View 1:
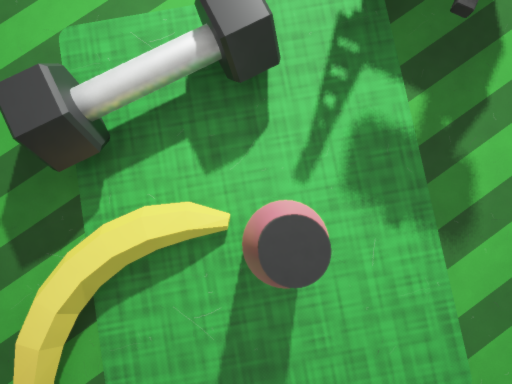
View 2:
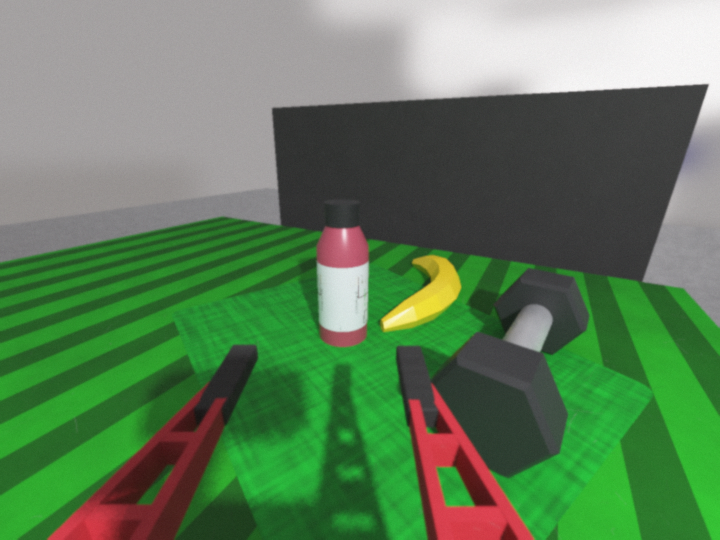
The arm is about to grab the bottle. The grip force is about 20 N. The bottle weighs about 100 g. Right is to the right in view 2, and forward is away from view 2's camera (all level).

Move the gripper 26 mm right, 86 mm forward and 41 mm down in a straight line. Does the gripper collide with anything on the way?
Yes.
